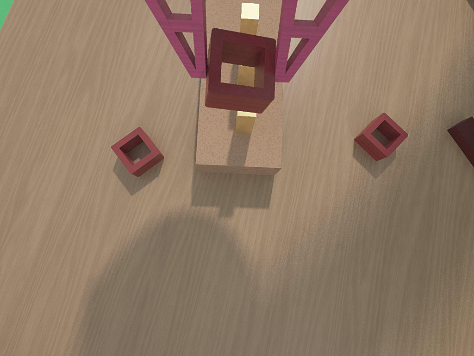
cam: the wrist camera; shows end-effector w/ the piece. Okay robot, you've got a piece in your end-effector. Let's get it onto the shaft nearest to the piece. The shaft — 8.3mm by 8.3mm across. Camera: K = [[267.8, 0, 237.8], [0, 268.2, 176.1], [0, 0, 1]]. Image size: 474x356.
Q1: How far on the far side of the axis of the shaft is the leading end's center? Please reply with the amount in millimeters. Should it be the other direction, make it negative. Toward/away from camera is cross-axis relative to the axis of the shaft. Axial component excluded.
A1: -5

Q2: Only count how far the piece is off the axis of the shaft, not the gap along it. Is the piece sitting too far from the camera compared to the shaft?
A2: No

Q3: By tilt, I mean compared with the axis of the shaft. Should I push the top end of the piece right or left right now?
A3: Left

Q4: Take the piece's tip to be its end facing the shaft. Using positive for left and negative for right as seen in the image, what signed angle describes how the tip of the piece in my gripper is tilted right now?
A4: 10°

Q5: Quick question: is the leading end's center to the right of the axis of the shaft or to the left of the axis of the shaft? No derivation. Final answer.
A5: Left
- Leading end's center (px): (235, 82)
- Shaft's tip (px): (247, 107)
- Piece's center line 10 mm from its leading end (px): (242, 67)
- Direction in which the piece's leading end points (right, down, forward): [-0.21, 0.11, 0.97]
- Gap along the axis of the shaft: 29 mm
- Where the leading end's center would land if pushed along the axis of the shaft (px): (233, 116)
